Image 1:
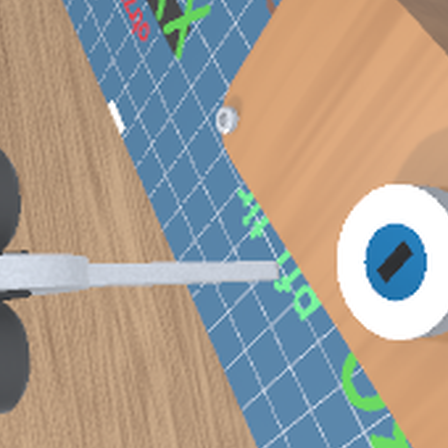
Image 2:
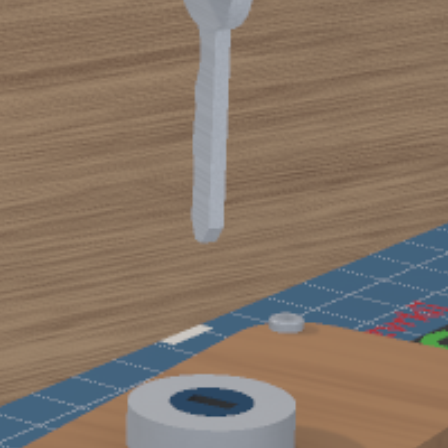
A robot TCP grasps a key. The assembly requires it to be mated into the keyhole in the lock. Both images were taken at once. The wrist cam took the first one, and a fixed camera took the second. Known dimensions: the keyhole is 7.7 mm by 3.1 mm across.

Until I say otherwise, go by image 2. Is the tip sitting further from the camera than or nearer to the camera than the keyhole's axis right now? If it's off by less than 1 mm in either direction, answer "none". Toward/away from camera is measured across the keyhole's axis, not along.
Further

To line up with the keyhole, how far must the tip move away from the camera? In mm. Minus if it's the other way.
-2

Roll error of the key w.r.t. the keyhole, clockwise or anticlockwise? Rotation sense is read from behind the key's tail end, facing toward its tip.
Clockwise

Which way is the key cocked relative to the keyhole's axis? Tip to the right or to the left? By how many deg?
0°

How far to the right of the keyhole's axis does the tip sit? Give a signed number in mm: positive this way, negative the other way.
-2
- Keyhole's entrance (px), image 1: [394, 262]
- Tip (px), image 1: [274, 271]
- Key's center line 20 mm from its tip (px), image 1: [165, 274]
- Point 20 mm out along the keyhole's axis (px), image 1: [311, 263]
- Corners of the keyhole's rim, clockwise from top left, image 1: [403, 239], [413, 253], [385, 284], [376, 270]
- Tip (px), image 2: [205, 240]
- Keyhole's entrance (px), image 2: [211, 402]
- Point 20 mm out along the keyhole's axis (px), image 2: [216, 278]
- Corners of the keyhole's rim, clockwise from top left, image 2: [185, 399], [195, 394], [238, 404], [228, 409]
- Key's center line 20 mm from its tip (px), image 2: [210, 114]
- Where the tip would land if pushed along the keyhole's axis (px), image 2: [200, 397]
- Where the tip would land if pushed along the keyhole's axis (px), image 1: [383, 268]
